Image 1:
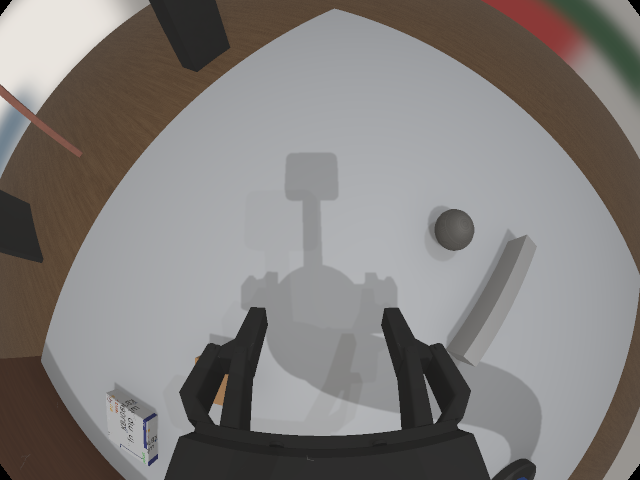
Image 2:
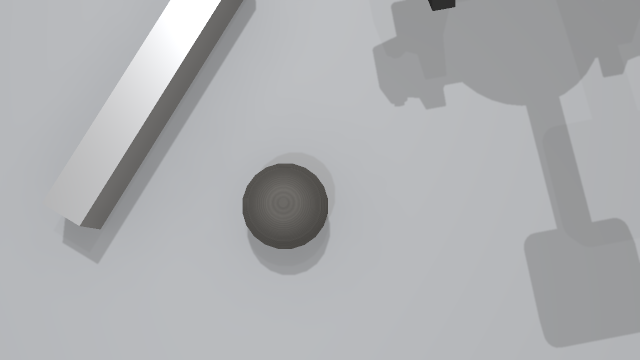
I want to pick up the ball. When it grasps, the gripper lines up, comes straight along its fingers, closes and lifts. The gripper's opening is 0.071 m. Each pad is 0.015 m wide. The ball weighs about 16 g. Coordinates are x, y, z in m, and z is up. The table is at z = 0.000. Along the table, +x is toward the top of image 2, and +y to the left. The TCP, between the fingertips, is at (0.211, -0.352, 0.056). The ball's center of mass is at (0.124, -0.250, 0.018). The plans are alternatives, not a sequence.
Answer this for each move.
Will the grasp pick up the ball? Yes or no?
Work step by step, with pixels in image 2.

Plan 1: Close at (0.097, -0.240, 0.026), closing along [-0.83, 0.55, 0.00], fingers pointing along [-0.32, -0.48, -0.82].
Open fingertips: (212, 340) and (306, 198)
Their height above the table: 0.026 m
Way in: a finger hits the ball at (279, 178).
Answer: No

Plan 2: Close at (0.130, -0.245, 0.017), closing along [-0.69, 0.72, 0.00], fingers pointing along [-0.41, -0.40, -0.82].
Open fingertips: (214, 249) and (332, 137)
Their height above the table: 0.017 m
Way in: clear.
The fingers overlap it by 0.016 m from their tips.
Width at the pads: 0.035 m
Once gripped, the pads press on it about 15° from head-on.
Weight: about 16 g
Center of mass: (285, 206)
The pads can hold that.
Answer: Yes

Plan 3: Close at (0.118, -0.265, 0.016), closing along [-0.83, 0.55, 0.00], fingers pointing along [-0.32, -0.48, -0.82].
Open fingertips: (274, 288) and (364, 152)
Their height above the table: 0.016 m
Way in: clear.
The fingers overlap it by 0.029 m from their tips.
Width at the pads: 0.035 m
Once gripped, the pads press on it about 15° from head-on.
Weight: about 16 g
Center of mass: (285, 206)
The pads can hold that.
Answer: Yes

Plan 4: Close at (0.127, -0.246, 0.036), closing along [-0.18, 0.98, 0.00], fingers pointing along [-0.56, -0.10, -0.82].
Open fingertips: (188, 210) and (358, 179)
Their height above the table: 0.036 m
Way in: clear.
The fingers overlap it by 0.002 m from their tips.
They meet a corner or a slope.
That's too steep for friction to hold.
Answer: No

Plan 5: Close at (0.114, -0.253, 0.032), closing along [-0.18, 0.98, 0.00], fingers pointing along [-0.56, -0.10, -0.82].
Open fingertips: (207, 243) and (375, 212)
Their height above the table: 0.032 m
Way in: clear.
The fingers overlap it by 0.011 m from their tips.
They meet a corner or a slope.
That's too steep for friction to hold.
Answer: No

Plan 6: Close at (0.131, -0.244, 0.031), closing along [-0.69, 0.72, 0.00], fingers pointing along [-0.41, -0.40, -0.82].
Open fingertips: (207, 245) and (331, 127)
Their height above the table: 0.031 m
Way in: clear.
The fingers overlap it by 0.003 m from their tips.
They meet a corner or a slope.
That's too steep for friction to hold.
Answer: No

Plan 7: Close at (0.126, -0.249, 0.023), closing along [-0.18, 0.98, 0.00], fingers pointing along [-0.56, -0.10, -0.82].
Open fingertips: (201, 215) and (364, 185)
Their height above the table: 0.023 m
Way in: clear.
The fingers overlap it by 0.014 m from their tips.
Width at the pads: 0.034 m
Once gripped, the pads press on it about 15° from head-on.
Weight: about 16 g
Center of mass: (285, 206)
The pads can hold that.
Answer: Yes

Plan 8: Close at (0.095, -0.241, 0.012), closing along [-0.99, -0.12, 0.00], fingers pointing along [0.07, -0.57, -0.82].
Open fingertips: (256, 191) and (274, 353)
Their height above the table: 0.012 m
Way in: a finger hits the ball at (249, 188).
Answer: No
